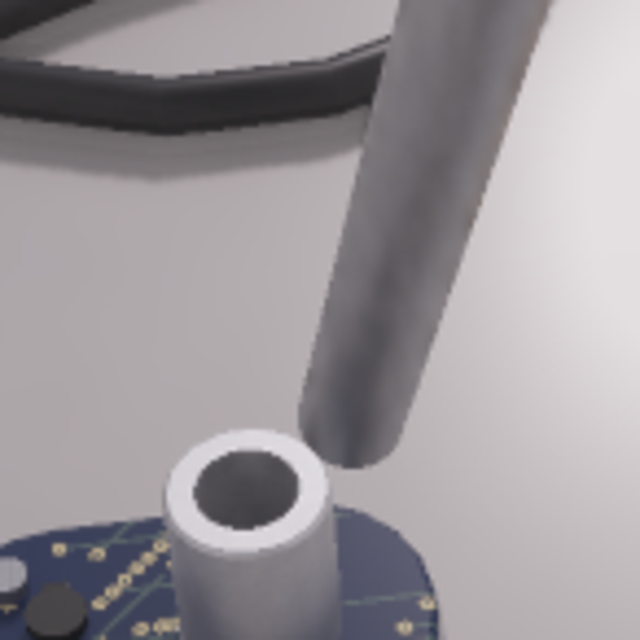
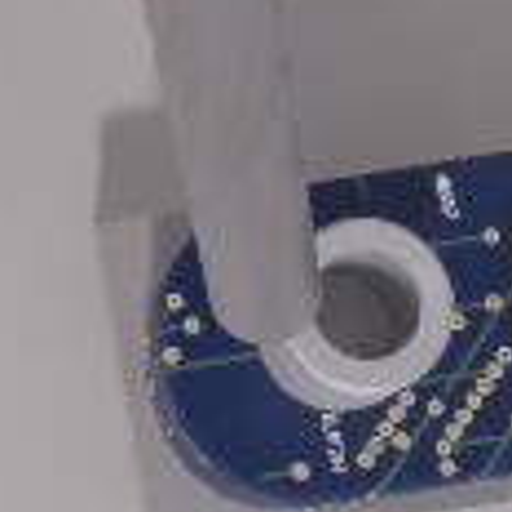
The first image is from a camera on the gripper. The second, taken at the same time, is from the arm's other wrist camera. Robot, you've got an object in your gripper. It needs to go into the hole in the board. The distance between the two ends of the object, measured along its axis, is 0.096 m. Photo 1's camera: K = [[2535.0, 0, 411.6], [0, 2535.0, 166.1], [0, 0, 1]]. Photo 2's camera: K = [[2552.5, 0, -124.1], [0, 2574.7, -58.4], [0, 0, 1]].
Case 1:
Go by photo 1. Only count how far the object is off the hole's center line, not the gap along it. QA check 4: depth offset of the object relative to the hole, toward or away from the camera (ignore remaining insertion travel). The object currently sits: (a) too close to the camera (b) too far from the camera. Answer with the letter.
a
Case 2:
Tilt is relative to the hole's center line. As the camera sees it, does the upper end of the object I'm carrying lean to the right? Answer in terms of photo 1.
Yes
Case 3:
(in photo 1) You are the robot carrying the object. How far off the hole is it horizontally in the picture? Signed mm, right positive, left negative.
+7.7 mm
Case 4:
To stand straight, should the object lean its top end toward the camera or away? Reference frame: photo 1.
away
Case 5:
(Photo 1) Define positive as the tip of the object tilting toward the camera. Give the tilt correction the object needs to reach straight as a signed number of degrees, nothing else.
21
